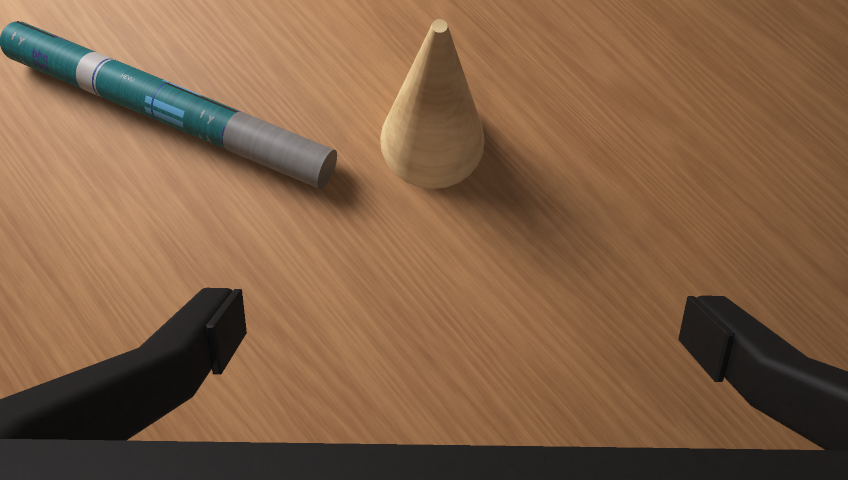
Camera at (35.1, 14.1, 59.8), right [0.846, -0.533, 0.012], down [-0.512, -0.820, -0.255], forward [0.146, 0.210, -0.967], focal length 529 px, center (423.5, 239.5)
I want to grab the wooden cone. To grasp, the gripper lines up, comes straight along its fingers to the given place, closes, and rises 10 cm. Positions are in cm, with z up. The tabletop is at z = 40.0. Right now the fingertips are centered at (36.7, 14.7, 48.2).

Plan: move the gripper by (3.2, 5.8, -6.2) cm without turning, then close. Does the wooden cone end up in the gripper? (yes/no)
no

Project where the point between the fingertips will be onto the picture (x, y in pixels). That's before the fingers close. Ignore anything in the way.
(435, 152)

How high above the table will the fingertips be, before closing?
2.0 cm

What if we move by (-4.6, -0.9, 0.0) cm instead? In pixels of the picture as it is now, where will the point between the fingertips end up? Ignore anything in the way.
(300, 473)

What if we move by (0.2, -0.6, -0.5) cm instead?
(483, 333)
